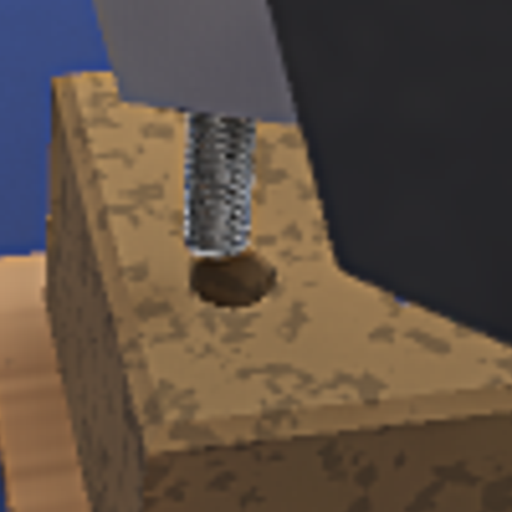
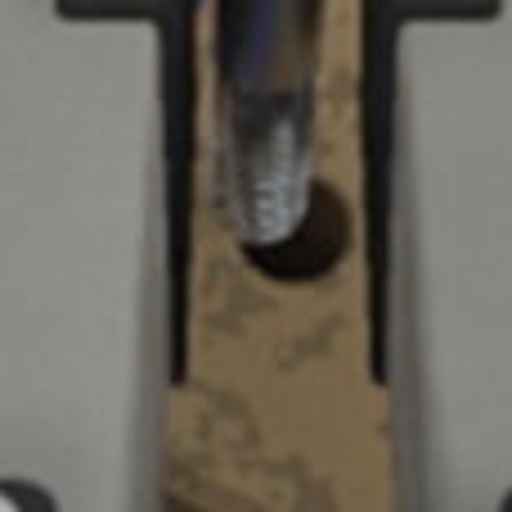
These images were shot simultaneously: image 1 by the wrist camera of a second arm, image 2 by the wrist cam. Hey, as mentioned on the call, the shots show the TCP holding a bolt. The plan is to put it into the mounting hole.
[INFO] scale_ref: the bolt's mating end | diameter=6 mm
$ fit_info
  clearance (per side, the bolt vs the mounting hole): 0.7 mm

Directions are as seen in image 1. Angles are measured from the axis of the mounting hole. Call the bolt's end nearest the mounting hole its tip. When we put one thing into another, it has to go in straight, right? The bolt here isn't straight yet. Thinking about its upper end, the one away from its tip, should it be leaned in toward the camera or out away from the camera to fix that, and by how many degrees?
In toward the camera, 4.3 degrees.
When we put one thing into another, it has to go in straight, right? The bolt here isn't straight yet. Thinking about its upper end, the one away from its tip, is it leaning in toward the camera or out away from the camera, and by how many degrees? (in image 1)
Out away from the camera, 4.3 degrees.
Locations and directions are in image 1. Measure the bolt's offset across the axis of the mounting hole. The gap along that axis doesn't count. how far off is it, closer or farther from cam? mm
closer, 1.5 mm
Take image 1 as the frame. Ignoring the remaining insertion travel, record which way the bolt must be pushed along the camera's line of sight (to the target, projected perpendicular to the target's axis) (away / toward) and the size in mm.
Away, 1.5 mm
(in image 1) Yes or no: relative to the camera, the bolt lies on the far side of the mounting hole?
No
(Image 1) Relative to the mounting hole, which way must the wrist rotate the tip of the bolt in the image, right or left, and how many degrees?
Left, 2.2 degrees
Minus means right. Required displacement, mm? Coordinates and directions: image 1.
-1.6 mm
